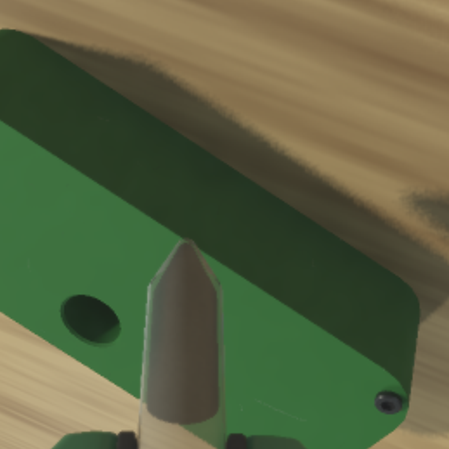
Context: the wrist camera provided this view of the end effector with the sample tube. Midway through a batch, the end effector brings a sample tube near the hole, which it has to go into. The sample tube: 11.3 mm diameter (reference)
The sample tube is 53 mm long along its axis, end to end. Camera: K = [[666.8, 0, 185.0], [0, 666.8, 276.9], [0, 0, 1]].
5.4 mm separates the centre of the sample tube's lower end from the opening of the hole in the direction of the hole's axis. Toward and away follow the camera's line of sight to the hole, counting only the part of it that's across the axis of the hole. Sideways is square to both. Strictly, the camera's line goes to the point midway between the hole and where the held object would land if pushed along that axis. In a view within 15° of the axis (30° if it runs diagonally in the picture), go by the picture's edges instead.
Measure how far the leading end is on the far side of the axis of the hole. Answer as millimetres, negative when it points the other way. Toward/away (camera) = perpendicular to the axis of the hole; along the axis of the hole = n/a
-35
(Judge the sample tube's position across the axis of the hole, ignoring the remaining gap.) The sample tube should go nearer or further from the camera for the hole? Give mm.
Further, 35 mm.
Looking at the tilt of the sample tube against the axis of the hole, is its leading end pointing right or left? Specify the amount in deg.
21° left
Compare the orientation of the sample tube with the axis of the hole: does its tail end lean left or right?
right
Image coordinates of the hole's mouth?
(90, 321)
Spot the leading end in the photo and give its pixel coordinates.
(186, 244)
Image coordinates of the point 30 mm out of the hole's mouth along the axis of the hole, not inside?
(12, 434)
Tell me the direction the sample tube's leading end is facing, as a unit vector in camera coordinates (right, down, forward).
[0.02, -0.74, 0.67]
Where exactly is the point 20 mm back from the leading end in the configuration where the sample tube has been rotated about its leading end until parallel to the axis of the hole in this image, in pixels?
(137, 323)
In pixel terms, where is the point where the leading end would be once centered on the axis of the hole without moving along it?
(78, 338)
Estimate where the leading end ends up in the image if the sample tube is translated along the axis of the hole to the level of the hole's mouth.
(197, 227)
